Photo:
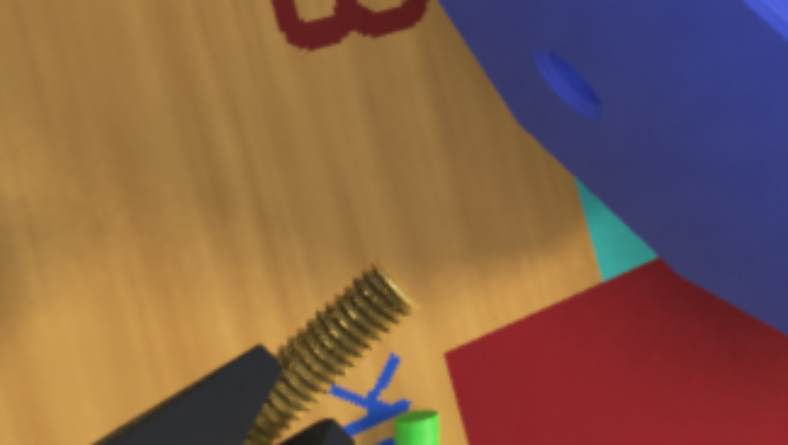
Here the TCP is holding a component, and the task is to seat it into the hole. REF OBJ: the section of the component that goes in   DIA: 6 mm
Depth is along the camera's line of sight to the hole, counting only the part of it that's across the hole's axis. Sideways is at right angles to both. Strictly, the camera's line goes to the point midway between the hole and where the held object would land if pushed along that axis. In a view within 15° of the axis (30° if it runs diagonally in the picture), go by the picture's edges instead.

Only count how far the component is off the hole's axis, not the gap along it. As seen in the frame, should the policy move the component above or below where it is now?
Above
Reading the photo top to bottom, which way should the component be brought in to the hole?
Toward the top
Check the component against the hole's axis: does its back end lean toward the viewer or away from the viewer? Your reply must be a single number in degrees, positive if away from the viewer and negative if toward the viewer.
11
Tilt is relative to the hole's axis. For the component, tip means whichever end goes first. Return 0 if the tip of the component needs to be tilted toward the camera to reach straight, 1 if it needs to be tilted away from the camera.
1
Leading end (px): [398, 281]
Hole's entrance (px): [568, 84]
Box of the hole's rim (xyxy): [541, 56, 595, 111]
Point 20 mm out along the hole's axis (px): [412, 237]
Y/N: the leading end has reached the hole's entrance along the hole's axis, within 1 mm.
No
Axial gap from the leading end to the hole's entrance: 23 mm
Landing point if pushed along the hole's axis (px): [582, 97]
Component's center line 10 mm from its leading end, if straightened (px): [305, 374]
